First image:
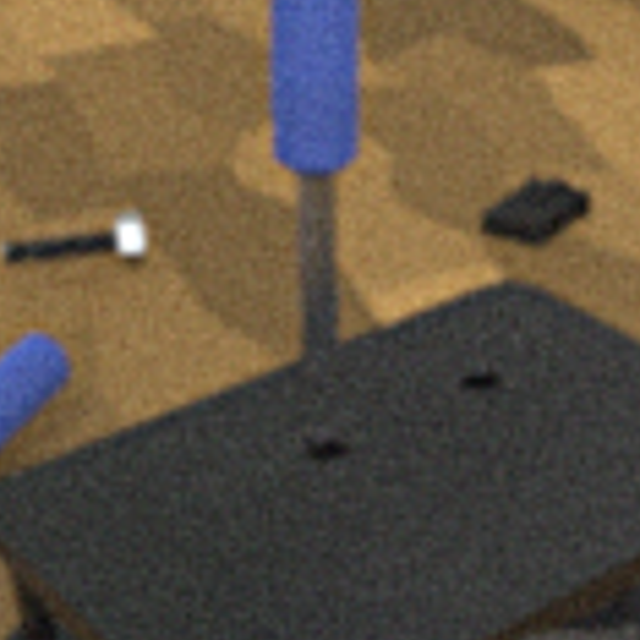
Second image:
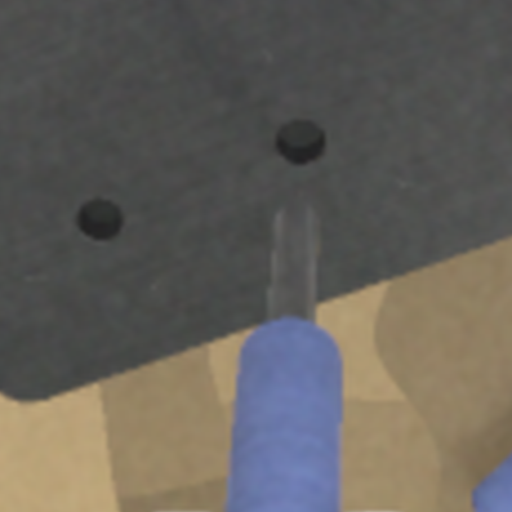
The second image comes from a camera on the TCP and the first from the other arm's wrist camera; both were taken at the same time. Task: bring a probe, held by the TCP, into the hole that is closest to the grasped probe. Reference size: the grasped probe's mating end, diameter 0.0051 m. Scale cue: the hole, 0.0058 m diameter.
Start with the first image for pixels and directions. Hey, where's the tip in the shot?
(320, 400)

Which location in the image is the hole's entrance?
(326, 448)

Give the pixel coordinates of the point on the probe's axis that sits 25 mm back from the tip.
(317, 232)

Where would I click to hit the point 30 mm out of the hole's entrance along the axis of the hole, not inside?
(314, 248)

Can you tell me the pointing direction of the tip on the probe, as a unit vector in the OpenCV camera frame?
[-0.04, 0.89, 0.46]

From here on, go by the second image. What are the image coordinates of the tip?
(297, 191)

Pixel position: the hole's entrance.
(300, 144)

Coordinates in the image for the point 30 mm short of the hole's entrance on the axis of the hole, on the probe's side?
(303, 275)

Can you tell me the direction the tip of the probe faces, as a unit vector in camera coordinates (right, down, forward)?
[0.09, -0.68, 0.73]

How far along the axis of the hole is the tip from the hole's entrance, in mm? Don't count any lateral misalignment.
5.6 mm

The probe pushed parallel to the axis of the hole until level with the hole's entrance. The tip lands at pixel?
(297, 169)

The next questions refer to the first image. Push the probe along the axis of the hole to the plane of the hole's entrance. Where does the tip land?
(323, 435)

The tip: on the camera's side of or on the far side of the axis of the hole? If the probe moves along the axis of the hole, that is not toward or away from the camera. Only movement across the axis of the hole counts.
Far side

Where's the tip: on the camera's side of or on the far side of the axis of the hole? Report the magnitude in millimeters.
3.3 mm to the far side

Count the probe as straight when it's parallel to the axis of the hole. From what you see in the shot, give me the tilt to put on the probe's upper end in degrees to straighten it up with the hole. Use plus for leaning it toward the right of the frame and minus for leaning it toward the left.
-2°

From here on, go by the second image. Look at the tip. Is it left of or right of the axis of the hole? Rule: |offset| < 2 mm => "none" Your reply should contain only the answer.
none

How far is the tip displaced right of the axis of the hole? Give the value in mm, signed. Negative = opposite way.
-0.5
